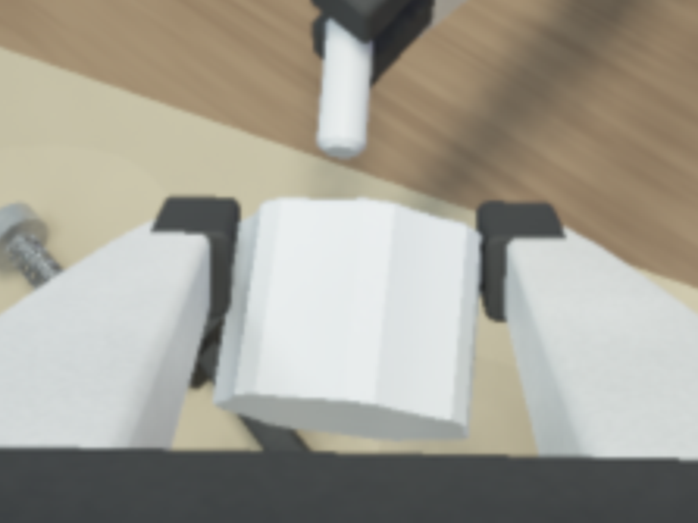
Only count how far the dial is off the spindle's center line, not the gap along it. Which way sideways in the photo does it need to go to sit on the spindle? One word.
left

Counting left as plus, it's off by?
-3.5 mm

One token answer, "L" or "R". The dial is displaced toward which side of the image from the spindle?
R

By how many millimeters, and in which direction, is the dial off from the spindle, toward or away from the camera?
2.8 mm toward the camera

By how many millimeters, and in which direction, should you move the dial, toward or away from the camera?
2.8 mm away from the camera

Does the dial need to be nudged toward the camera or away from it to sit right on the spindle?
Away from it

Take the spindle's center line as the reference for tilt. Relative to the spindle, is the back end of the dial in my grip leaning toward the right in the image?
No

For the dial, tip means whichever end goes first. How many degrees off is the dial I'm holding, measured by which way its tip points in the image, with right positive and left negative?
3°

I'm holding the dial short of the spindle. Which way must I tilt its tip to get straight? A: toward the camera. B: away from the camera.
B

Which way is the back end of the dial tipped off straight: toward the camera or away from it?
The back end is tipped away from the camera.
